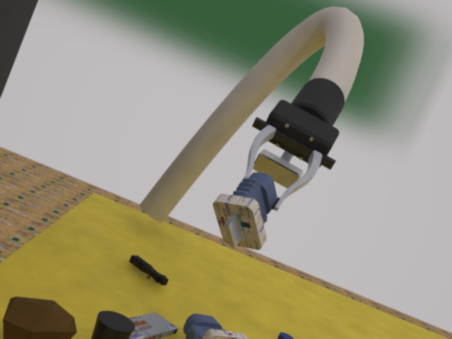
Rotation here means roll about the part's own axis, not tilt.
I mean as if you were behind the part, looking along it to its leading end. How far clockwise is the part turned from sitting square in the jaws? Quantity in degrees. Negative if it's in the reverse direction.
31

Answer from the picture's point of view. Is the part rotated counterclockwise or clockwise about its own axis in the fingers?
counterclockwise

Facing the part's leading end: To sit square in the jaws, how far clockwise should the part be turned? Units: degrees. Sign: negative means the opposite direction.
31
